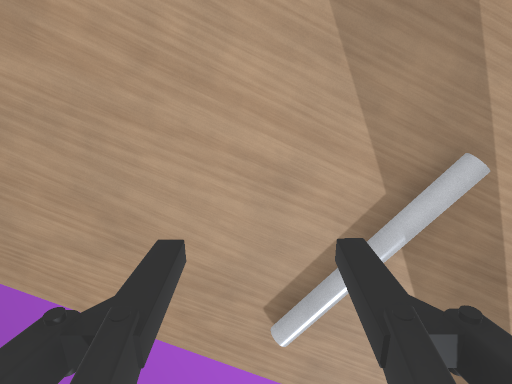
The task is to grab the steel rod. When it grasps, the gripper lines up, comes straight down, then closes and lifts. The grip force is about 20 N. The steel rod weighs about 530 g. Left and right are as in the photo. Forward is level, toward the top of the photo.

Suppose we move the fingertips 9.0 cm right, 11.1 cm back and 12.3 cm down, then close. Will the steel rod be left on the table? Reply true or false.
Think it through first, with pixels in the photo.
Open fingertips: [334, 293] and [399, 293]
Their height above the table: 1.0 cm
Way in: a finger hits the steel rod at [324, 305].
Answer: true

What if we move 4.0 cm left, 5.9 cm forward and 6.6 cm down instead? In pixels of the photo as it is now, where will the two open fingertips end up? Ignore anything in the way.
[124, 77] and [233, 76]
